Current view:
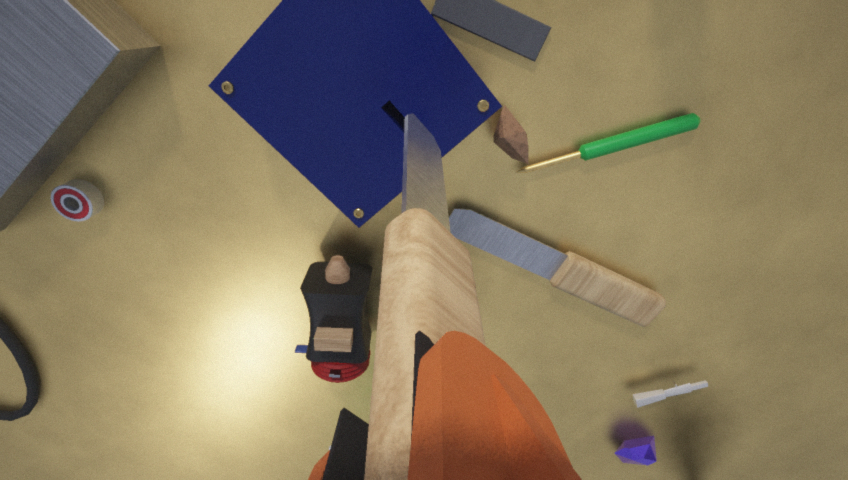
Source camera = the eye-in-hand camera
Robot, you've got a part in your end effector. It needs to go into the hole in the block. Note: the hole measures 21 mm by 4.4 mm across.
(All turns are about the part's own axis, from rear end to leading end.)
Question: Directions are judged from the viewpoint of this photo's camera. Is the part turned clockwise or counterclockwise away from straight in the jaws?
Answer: clockwise

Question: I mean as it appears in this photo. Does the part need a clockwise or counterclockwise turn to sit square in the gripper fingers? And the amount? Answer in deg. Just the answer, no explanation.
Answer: counterclockwise, 7 degrees
